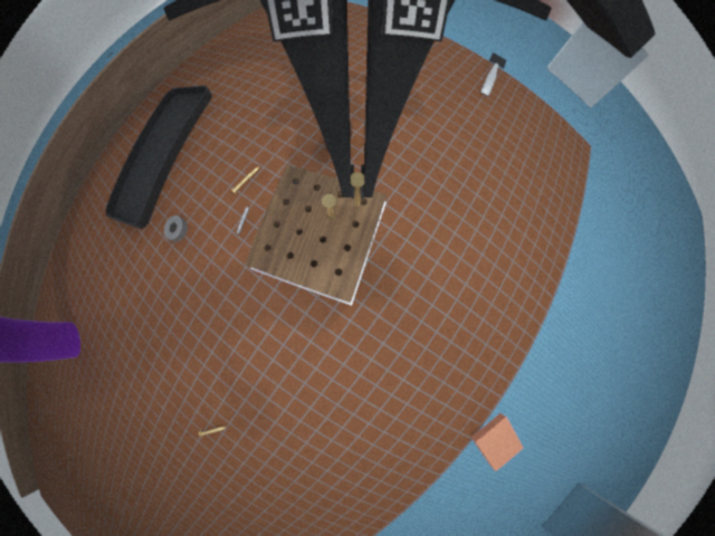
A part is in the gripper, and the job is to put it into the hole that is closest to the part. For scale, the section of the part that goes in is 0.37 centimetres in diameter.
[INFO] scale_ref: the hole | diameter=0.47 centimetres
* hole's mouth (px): (363, 201)
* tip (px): (357, 206)
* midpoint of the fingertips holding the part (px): (357, 190)
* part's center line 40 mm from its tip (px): (357, 179)
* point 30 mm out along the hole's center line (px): (366, 181)
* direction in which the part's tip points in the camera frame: [0.00, 0.13, 0.99]
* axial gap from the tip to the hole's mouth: 0.02 cm
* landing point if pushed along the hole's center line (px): (357, 206)
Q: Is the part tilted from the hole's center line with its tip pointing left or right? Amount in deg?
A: right, 2 degrees
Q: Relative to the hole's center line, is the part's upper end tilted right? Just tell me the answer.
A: no
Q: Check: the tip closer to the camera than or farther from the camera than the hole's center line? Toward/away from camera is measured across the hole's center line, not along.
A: closer
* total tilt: 2 degrees
